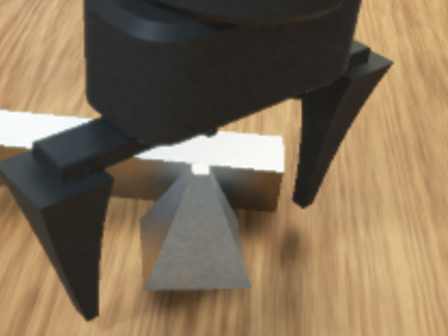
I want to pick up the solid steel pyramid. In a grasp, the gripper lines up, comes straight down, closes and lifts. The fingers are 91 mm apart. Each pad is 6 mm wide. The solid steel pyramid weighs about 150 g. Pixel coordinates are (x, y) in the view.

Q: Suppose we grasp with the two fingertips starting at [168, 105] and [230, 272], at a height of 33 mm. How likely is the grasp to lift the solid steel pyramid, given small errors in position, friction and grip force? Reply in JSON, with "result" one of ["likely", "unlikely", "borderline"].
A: {"result": "borderline"}
